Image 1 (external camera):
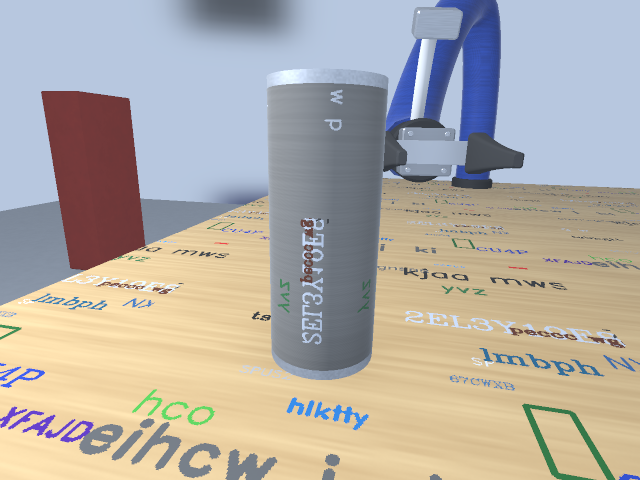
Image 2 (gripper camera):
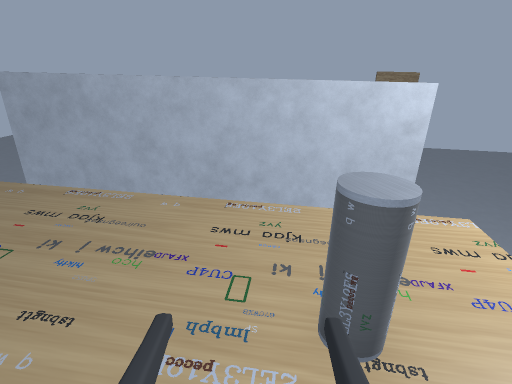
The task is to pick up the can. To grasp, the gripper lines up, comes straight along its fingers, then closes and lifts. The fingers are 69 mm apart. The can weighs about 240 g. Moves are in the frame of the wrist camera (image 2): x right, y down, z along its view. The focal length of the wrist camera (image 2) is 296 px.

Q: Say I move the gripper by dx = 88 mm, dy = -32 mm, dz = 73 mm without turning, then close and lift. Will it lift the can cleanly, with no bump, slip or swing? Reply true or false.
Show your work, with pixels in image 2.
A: Open fingertips: (327, 229) and (426, 231)
Their height above the table: 101 mm
Way in: clear.
The fingers overlap it by 23 mm from their tips.
Width at the pads: 51 mm
Once gripped, the pads press on it about 10° from head-on.
Weight: about 240 g
Center of mass: (362, 267)
The pads can hold that.
Answer: true
